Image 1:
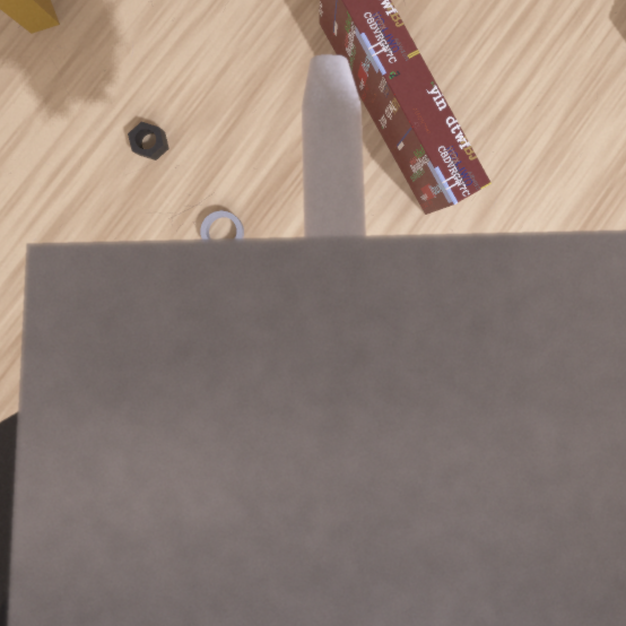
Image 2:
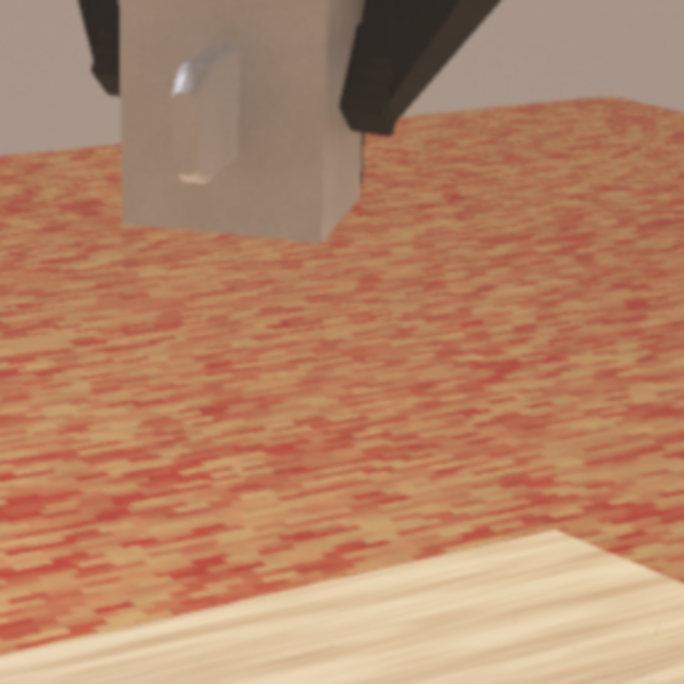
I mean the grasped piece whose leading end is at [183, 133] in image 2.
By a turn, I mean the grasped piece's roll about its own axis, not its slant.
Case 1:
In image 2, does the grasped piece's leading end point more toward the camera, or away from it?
toward

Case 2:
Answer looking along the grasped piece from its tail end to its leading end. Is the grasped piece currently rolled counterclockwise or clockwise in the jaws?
clockwise

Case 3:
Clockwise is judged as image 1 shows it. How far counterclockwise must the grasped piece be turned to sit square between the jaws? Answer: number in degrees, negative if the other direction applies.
+3

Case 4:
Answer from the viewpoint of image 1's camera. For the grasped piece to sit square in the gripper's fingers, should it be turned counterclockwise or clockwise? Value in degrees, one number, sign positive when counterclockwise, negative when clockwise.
+3

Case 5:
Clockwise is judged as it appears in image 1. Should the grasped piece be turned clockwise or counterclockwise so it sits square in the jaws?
counterclockwise
